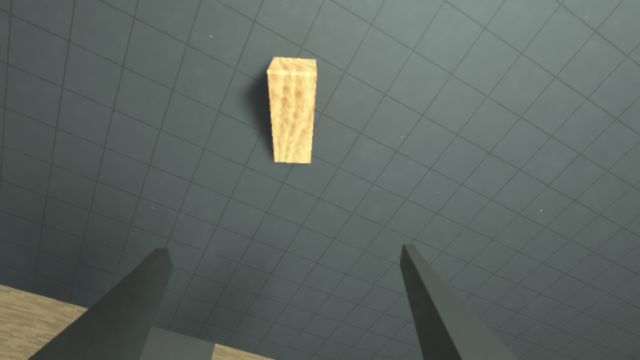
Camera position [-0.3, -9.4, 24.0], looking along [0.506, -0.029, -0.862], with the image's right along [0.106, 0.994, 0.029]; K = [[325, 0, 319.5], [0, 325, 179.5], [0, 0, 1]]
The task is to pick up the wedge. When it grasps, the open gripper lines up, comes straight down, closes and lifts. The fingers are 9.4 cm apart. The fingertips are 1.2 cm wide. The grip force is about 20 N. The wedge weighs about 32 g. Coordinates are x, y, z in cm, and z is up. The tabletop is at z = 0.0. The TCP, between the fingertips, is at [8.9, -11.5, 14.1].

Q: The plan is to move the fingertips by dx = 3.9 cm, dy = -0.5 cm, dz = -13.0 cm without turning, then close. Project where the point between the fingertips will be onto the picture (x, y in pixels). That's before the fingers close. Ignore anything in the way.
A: [297, 178]

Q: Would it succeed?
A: No.
